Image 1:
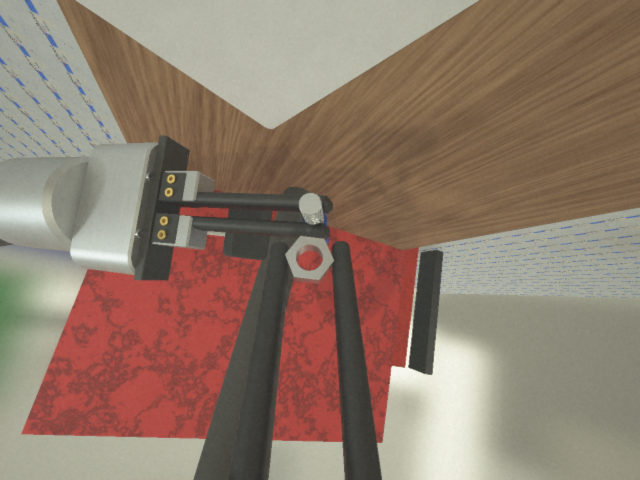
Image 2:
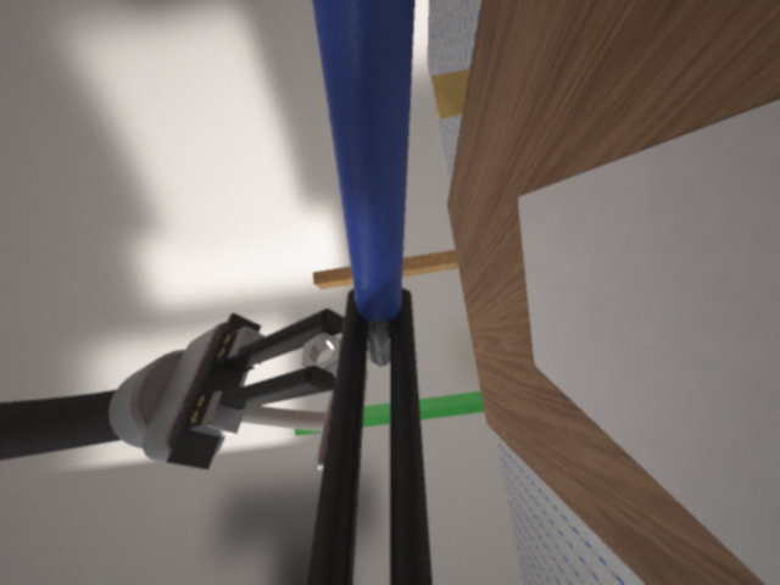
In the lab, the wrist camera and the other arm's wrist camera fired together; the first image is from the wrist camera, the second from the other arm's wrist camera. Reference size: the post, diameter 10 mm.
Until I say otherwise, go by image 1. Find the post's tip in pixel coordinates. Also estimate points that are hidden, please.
(310, 203)
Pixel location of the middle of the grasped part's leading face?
(310, 262)
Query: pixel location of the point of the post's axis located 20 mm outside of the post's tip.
(306, 189)
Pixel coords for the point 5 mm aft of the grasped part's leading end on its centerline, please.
(309, 259)
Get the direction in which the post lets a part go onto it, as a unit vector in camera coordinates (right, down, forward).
[0.04, 0.12, 0.99]
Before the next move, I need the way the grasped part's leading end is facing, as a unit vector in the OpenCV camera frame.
[0.00, 0.31, 0.95]
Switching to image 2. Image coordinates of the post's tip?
(381, 355)
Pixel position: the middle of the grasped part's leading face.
(321, 351)
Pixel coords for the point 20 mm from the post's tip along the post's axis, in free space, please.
(382, 375)
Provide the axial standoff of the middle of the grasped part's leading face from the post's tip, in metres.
0.002
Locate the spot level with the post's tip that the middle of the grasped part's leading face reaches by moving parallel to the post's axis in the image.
(320, 349)
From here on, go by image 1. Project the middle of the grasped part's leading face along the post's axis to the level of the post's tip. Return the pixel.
(310, 263)
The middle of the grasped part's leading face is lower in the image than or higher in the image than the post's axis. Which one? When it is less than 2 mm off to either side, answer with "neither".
Lower
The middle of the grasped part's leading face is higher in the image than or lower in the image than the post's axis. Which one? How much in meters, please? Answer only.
0.025 m lower
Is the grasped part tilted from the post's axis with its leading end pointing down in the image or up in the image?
Down
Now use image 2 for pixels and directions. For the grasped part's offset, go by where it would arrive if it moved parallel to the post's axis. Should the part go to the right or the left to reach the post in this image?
The right
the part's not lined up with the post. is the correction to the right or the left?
to the right
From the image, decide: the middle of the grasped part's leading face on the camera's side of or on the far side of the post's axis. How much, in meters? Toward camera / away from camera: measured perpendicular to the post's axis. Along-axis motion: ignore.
0.009 m to the far side
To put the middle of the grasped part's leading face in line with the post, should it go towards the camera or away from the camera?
Towards
